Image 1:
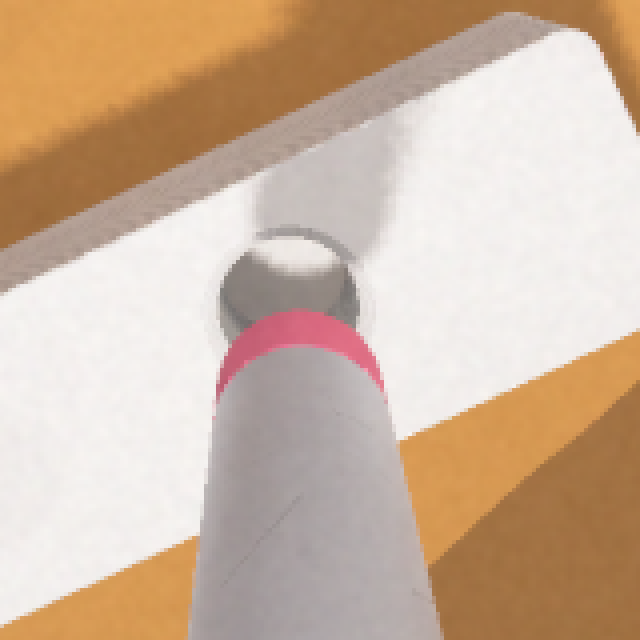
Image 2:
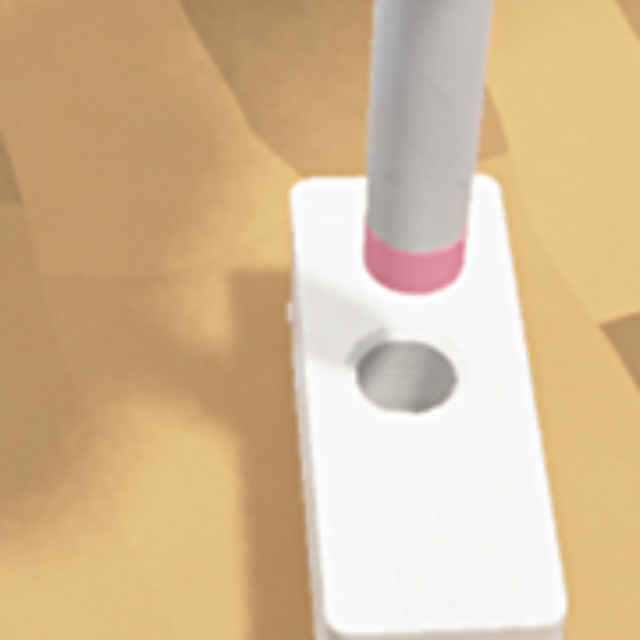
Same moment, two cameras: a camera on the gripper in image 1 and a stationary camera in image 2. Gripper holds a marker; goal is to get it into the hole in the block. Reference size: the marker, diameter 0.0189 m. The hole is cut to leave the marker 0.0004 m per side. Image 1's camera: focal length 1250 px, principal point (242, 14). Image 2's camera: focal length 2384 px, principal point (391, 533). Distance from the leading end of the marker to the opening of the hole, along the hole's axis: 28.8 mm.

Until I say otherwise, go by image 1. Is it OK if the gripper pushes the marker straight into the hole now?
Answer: Yes. It's lined up and straight, so push it straight in.
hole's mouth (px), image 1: (289, 311)
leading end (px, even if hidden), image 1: (299, 388)
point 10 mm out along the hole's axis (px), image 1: (292, 335)
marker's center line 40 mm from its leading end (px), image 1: (310, 576)
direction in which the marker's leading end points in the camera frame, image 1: [0.02, -0.09, 1.00]
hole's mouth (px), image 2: (406, 369)
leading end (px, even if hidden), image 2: (413, 261)
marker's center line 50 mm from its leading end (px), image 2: (429, 50)
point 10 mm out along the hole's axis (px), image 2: (409, 333)
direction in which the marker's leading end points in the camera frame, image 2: [-0.05, 0.60, 0.80]
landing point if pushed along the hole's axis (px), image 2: (406, 369)
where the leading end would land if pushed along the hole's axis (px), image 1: (289, 311)
